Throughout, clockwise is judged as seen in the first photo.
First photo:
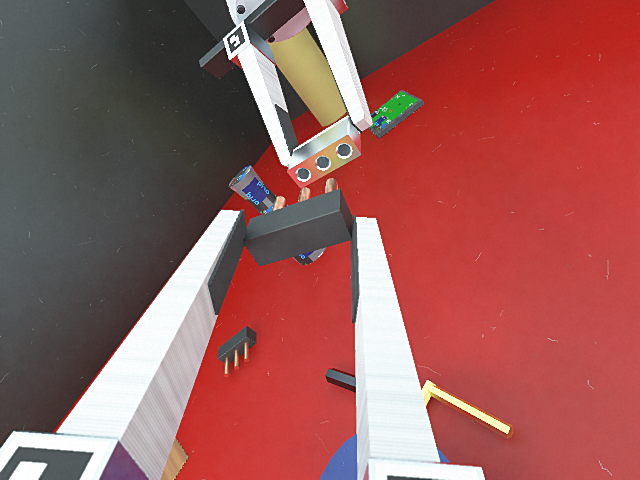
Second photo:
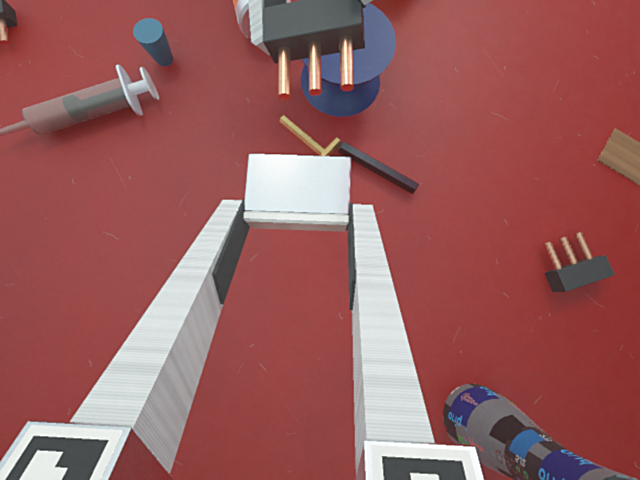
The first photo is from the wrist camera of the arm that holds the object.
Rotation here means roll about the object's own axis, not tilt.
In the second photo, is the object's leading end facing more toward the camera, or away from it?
Toward
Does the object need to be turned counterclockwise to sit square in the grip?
No
